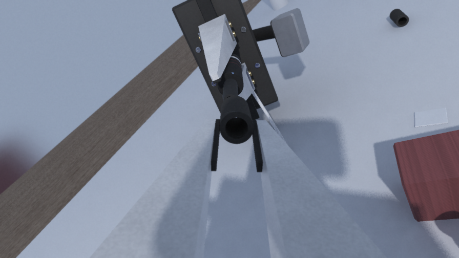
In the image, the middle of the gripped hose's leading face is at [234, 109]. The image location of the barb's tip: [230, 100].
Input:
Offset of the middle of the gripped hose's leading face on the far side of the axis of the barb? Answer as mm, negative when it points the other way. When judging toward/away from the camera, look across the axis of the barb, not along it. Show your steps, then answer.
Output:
Leading end at [234, 109], barb at [230, 100]
Gap along the axis ≈ 10.5 mm
Pushed straight on, it lands at [234, 101]
Its miss has a component of 1.5 px away from the camera
Scale that way ≈ 1.89 px/mm
Offset = 1.5 / 1.89 = 0.8 mm
Answer: 0.8
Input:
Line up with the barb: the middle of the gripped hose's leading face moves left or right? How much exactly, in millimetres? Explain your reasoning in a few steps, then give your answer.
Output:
Leading end at [234, 109], barb at [230, 100]
Gap along the axis ≈ 10.5 mm
Pushed straight on, it lands at [234, 101]
Its miss has a component of 4.5 px right
Scale that way ≈ 1.99 px/mm
Offset = 4.5 / 1.99 = 2.3 mm
Answer: left, 2.3 mm
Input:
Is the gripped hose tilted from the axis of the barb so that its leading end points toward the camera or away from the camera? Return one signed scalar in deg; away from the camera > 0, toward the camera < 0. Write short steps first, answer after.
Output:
If it were straight, the gripped hose would be seen about 21° from end-on
It's seen about 16° from end-on
Its tail end leans 21 - 16 = 5° toward the camera, so its leading end points away from the camera
Answer: 5
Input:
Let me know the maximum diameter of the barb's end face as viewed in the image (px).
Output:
13 px
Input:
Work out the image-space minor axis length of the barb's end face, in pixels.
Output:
12 px
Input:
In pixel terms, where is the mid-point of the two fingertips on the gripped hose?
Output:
[235, 123]
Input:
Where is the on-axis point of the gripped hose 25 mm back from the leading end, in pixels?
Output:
[236, 126]
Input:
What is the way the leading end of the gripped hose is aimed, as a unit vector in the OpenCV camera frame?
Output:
[-0.01, -0.34, 0.94]
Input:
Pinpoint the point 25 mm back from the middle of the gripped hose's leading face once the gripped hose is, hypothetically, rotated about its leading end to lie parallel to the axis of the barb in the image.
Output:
[235, 131]
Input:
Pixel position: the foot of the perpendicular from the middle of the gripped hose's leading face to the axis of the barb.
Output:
[230, 107]
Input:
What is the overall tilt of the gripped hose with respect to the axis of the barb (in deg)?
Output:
5°
